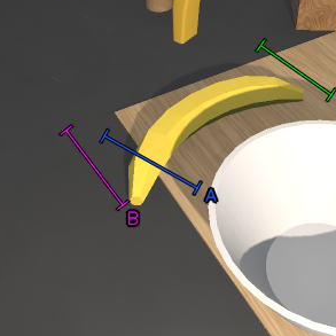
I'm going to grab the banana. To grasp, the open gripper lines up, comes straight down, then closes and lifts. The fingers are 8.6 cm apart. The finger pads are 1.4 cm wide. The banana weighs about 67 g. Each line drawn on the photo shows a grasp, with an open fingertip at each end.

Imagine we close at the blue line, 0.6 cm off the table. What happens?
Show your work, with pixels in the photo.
Open fingertips: (104, 135) and (197, 188)
Way in: clear.
The fingers overlap it by 1.7 cm from their tips.
Width at the pads: 2.8 cm
Once gripped, the pads press on it about 5° from head-on.
Weight: about 67 g
Center of mass: (204, 117), 5.6 cm horizontally from the middle of where it's gripped
The pads can hold that.
Answer: It's held firmly, and lifts cleanly.
